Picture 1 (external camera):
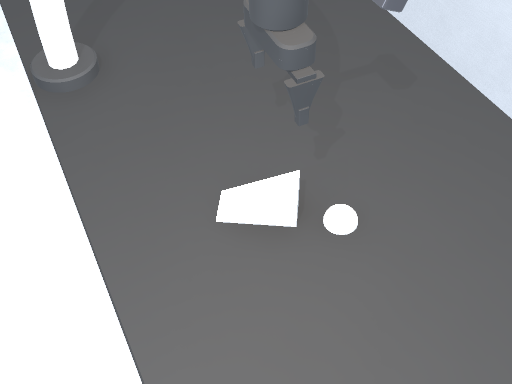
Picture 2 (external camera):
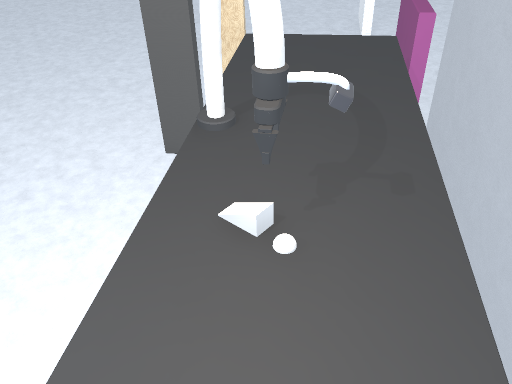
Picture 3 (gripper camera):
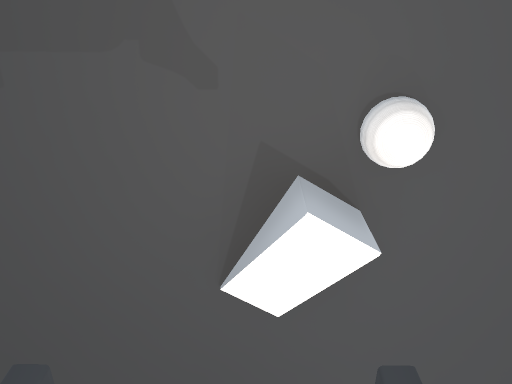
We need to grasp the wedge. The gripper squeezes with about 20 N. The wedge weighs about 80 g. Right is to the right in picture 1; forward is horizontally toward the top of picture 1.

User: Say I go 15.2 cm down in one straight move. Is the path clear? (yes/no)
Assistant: no
